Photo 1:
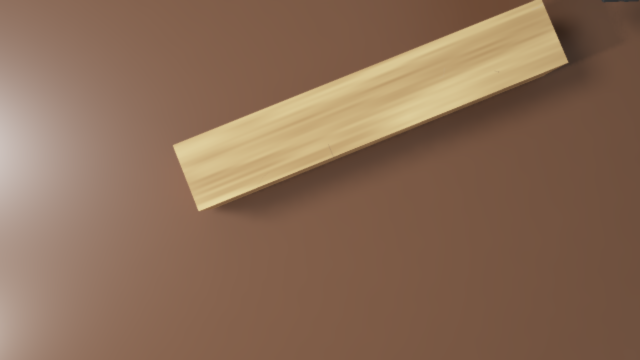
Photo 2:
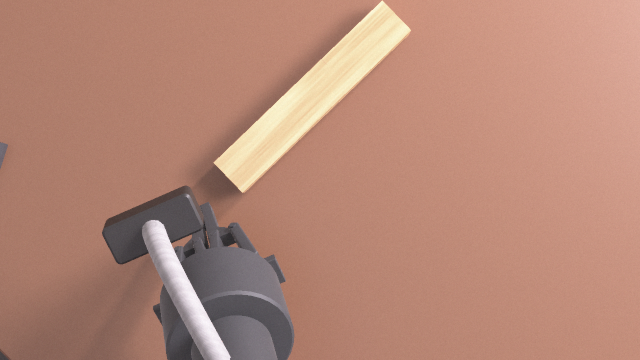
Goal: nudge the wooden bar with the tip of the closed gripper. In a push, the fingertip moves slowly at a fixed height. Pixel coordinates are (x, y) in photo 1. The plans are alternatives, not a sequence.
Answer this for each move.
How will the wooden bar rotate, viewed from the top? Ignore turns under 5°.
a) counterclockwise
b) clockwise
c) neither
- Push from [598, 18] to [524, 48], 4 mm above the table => c
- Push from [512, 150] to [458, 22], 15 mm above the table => a
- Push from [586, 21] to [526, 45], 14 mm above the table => c
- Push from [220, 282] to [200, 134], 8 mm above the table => b
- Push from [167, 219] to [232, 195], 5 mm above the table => c
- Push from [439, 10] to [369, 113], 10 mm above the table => b
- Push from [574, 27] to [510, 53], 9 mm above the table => c
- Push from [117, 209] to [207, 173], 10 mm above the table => c
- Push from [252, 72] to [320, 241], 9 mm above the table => a
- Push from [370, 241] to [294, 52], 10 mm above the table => b
